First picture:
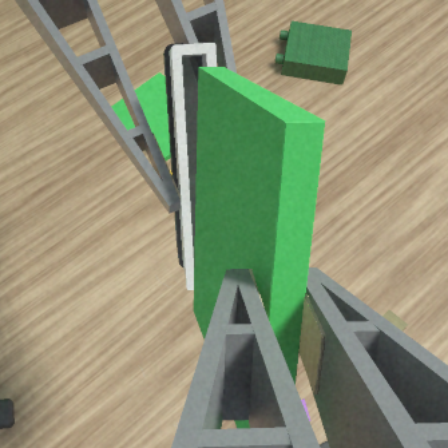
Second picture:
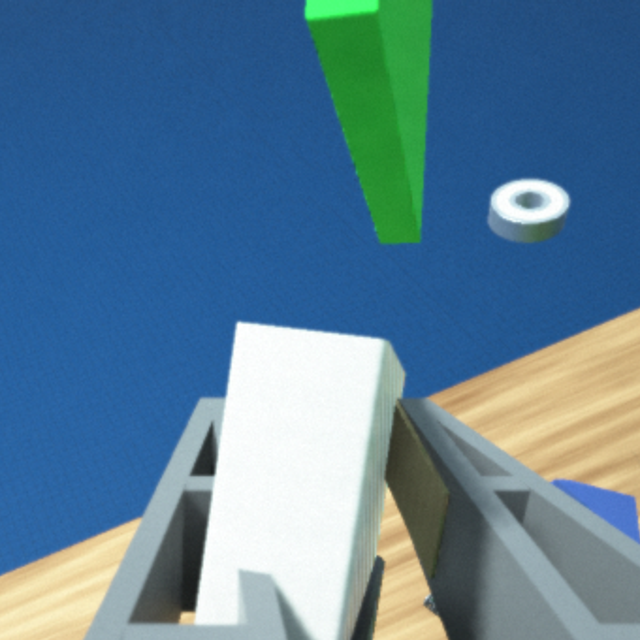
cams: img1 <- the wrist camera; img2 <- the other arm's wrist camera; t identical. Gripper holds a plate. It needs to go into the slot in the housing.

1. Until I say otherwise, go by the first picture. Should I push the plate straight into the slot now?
No. Swing the plate's back end 7° to the left and 6° toward the top of the picture, pivoting on its leading end. Twist it 4° anticlockwise, as seen from its back end. Move the plate 2.8 mm toward the top of the picture. Then push it straight in.

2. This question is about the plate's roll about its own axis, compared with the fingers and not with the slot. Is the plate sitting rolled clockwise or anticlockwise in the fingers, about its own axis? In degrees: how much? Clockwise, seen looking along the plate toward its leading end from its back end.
clockwise, 1°
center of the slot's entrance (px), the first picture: (200, 175)
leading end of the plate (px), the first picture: (206, 199)
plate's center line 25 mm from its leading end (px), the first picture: (227, 232)
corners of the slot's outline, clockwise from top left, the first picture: (181, 55), (206, 53), (216, 280), (195, 282)
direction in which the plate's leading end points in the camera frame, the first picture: [-0.15, -0.46, 0.87]
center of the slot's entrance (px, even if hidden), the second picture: (346, 356)
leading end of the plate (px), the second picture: (379, 162)
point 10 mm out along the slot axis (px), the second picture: (359, 271)
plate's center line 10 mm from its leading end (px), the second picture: (383, 81)
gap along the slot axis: 23.3 mm
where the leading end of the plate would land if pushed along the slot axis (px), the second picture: (349, 357)
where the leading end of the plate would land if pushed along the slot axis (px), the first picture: (200, 184)

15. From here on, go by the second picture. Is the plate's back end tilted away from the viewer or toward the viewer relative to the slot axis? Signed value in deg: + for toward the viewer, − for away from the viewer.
-7
